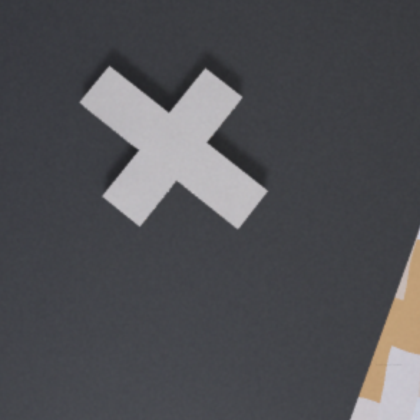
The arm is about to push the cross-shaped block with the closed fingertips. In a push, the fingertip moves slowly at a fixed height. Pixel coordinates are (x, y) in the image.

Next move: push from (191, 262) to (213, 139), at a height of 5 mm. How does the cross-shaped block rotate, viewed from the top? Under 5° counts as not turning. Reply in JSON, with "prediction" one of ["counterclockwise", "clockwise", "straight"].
{"prediction": "counterclockwise"}
